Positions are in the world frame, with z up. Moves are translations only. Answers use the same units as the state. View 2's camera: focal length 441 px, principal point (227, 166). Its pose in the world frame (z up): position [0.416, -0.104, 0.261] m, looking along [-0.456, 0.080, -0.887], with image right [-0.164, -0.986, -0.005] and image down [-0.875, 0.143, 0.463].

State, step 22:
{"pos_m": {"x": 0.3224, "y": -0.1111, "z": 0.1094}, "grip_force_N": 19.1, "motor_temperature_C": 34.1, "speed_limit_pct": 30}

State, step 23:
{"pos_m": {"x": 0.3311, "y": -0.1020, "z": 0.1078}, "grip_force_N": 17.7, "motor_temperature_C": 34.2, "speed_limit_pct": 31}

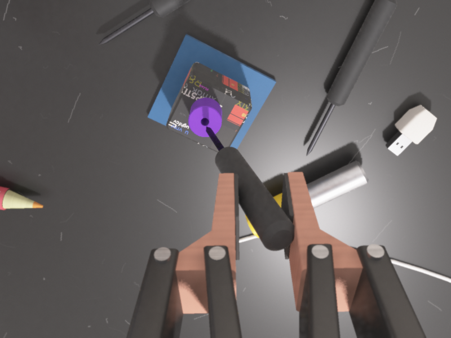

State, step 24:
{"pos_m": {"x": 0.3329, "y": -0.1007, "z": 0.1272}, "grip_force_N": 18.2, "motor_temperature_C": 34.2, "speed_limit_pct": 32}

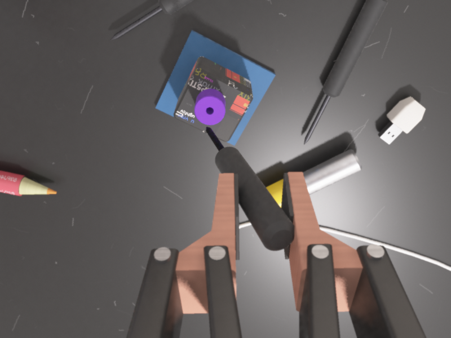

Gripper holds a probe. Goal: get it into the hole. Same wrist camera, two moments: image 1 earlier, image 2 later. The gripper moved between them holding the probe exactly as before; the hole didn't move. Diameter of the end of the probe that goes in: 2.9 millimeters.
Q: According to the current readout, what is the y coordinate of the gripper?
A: -0.1007 m
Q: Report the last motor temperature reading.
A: 34.2 C
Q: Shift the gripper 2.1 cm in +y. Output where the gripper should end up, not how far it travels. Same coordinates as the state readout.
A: {"x": 0.3329, "y": -0.0797, "z": 0.1272}
